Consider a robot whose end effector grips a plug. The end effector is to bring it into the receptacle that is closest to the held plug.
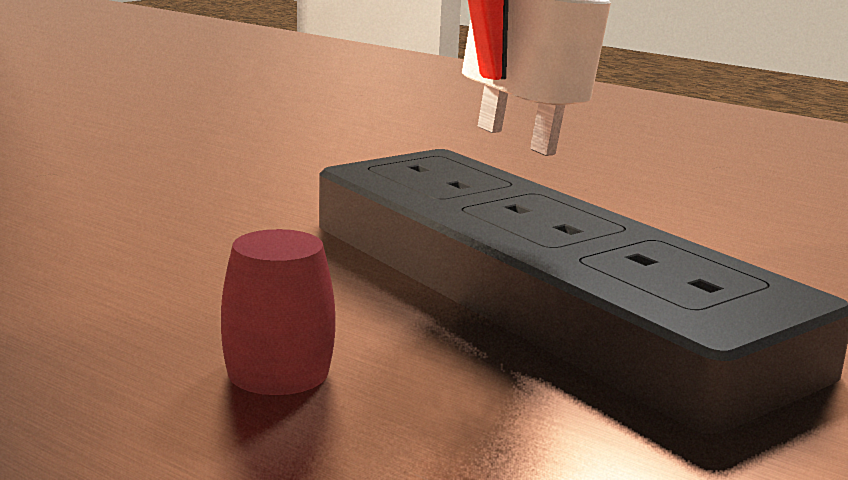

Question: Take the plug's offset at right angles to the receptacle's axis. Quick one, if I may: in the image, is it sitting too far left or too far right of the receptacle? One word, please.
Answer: left
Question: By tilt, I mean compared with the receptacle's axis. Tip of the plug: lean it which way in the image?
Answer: Right
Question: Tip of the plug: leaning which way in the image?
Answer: Left
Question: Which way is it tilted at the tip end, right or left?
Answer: left
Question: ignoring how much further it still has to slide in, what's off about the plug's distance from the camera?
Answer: it's too close
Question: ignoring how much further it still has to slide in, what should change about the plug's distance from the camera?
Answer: make it farther
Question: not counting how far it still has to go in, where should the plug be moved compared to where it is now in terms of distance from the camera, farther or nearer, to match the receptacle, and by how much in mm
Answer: farther, 7 mm
